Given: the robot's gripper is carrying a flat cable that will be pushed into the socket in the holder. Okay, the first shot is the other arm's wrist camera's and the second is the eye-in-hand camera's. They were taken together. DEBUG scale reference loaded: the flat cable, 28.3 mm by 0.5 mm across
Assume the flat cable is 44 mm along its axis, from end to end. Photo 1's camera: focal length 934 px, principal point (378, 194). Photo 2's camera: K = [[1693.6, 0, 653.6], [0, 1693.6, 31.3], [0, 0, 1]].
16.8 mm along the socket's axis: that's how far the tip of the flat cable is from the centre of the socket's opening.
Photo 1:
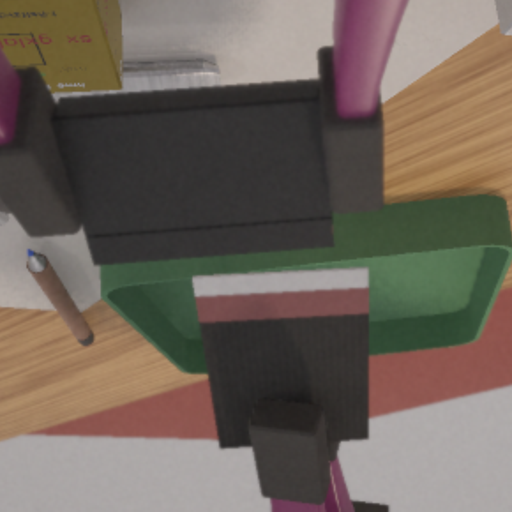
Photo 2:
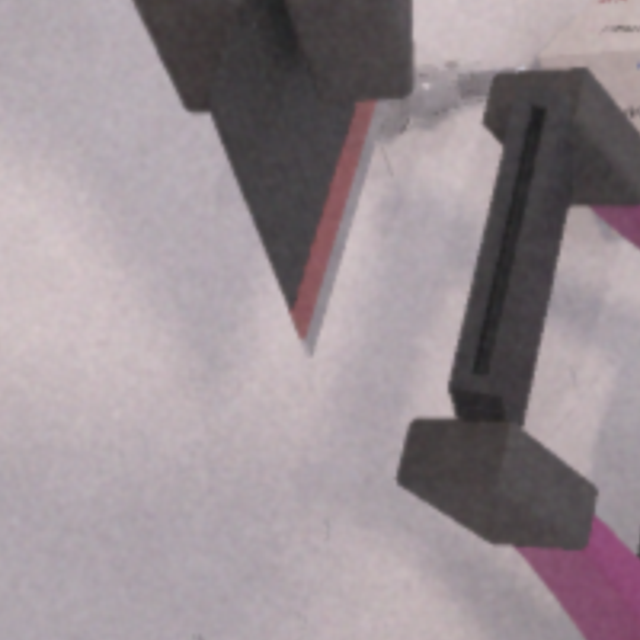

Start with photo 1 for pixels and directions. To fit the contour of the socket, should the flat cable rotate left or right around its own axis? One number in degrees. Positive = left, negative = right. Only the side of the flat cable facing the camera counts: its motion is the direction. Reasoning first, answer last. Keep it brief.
Across its tip, its midline runs from (196, 276) to (364, 268)
Matched to the socket, that would run from (196, 276) to (364, 268)
So it's rolled about 0°
Final answer: 0
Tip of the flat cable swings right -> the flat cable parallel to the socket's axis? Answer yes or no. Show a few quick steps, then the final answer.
Tip at (280, 272)
30 mm back along its center line: (290, 396)
If it were straight, that would be at (298, 395)
The difference has a component of 7.2 px left
At about 5.57 px/mm, that's 7.2 / 5.57 = 1.3 mm
Its rear end leans asin(1.3 / 30) = 2° that way, so its tip points right
Final answer: No
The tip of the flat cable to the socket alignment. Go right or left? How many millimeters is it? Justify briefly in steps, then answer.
Tip at (280, 272), socket at (215, 243)
Gap along the axis ≈ 16.8 mm
Pushed straight in, it lands at (269, 189)
Its miss has a component of 61.3 px right
Scale that way ≈ 6.96 px/mm
Offset = 61.3 / 6.96 = 8.8 mm
Final answer: 8.8 mm left
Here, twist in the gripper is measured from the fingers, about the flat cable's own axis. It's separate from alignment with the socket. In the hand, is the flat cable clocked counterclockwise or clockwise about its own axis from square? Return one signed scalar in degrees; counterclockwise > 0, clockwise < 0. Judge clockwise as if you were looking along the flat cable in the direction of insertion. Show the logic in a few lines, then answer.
Across its tip, its midline runs from (196, 276) to (364, 268)
Square in the fingers, that would run from (201, 262) to (362, 282)
So it's rolled about 15° clockwise
Final answer: -15
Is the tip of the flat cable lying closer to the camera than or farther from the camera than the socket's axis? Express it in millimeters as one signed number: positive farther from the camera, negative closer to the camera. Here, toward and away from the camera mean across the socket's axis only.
10.7
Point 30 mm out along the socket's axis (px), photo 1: (243, 387)
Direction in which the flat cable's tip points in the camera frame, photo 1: [0.00, -0.80, -0.61]
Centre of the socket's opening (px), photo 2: (510, 233)
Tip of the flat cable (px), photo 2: (353, 210)
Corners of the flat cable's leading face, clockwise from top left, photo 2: (388, 83), (393, 84), (314, 350), (308, 349)
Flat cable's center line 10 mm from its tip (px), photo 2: (337, 157)
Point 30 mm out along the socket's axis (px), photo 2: (489, 90)
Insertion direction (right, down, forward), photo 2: [-0.02, 0.50, 0.86]
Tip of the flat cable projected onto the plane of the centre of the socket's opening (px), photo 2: (376, 281)
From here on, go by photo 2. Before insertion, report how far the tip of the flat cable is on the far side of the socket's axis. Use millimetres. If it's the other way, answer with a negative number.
-1.5
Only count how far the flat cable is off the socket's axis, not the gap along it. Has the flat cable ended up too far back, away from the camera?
No
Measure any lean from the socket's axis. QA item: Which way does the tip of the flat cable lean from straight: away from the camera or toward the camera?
The tip leans 2° toward the camera.
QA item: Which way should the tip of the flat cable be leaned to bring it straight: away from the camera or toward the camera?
The tip should be leaned 2° away from the camera.
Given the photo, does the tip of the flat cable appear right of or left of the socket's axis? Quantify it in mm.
13.8 mm left
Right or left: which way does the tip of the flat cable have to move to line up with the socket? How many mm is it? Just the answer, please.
13.8 mm right
